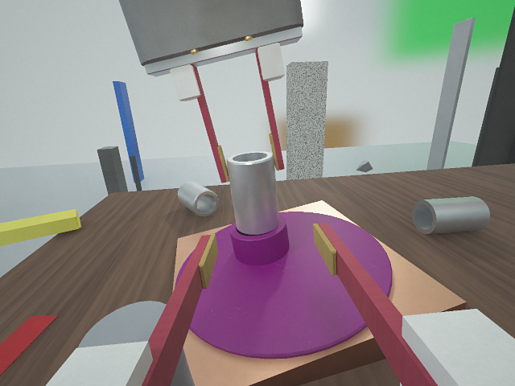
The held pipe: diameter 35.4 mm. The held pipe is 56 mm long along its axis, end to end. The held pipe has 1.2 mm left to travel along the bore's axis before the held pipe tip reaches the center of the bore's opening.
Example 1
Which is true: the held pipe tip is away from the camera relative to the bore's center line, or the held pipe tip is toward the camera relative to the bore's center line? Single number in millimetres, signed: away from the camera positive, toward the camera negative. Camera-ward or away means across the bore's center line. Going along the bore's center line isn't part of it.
0.0
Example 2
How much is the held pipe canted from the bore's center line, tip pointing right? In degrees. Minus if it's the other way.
-3
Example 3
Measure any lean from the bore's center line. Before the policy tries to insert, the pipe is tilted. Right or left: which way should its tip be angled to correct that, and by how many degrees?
Right, 3 degrees
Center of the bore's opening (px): (257, 224)
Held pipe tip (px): (257, 223)
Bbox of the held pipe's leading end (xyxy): [236, 213, 279, 234]
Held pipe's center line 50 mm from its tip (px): (250, 164)
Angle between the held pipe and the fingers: 7°
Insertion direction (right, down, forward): [0.16, 0.92, 0.36]
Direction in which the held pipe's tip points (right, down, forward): [0.10, 0.92, 0.37]
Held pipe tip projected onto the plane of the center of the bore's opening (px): (257, 224)
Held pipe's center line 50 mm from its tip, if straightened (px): (246, 164)
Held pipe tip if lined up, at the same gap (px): (257, 223)
